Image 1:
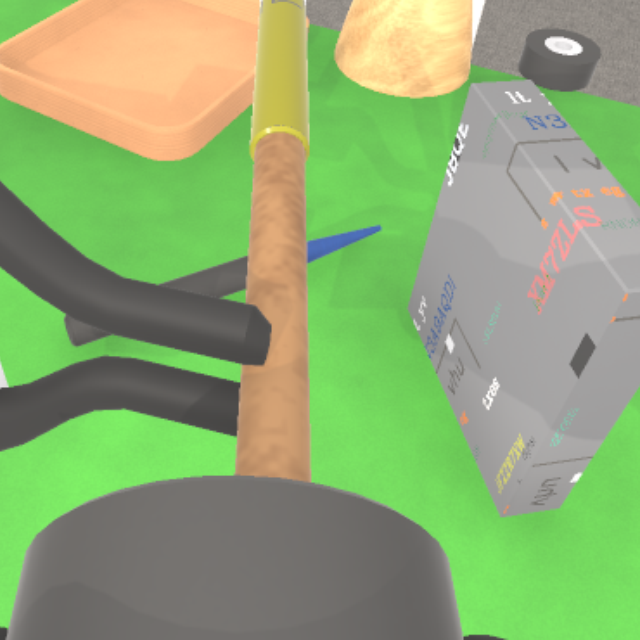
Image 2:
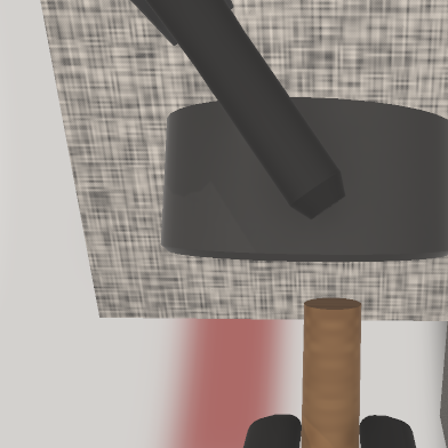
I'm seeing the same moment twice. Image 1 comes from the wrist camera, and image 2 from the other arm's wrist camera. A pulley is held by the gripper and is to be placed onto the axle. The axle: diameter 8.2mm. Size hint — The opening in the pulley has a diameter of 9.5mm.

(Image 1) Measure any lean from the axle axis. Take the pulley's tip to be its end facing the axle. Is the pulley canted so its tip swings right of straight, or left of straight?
Left
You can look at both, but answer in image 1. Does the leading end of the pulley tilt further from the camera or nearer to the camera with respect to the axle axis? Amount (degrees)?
0°
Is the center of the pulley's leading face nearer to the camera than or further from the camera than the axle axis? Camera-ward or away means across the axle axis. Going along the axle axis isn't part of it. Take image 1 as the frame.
nearer
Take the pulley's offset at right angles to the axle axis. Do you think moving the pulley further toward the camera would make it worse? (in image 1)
Yes
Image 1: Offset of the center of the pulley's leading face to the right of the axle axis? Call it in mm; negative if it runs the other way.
-3.2
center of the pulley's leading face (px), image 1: [236, 577]
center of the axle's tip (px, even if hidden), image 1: [272, 514]
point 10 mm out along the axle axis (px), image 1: [269, 617]
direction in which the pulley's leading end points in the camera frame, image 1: [0.01, -0.68, 0.74]
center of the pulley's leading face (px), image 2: [310, 249]
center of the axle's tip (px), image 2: [332, 303]
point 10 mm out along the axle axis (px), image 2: [334, 233]
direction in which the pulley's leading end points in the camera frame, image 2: [-0.02, 1.00, -0.09]
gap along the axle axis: 7.9 mm
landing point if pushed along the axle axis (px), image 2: [308, 307]
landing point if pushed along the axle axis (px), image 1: [241, 497]
